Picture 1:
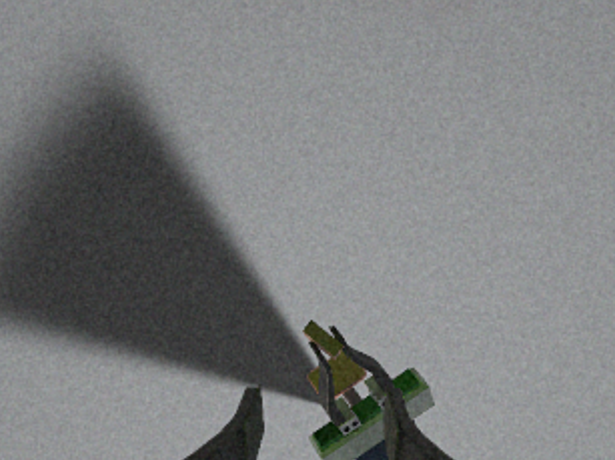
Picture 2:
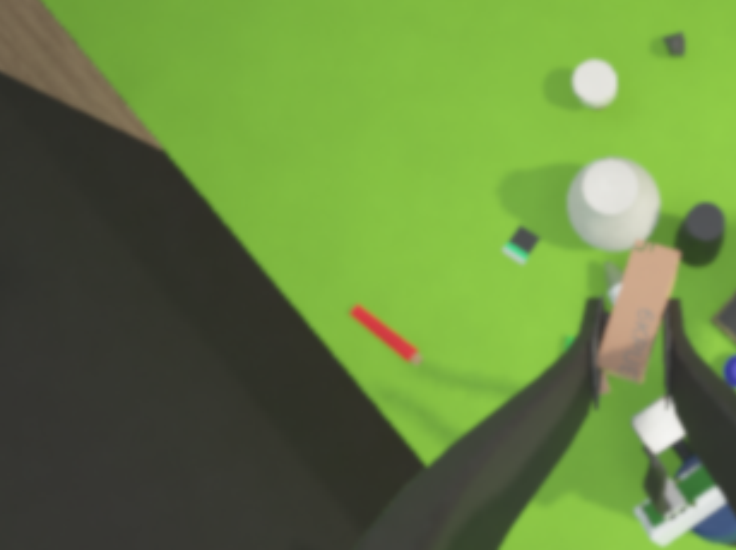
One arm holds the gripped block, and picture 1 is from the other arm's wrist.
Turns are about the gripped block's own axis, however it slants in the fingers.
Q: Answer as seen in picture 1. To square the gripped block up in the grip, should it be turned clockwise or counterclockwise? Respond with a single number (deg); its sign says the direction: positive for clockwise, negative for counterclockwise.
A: 17

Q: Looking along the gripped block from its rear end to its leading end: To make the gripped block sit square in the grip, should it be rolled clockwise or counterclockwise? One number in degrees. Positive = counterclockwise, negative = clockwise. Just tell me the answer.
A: 17
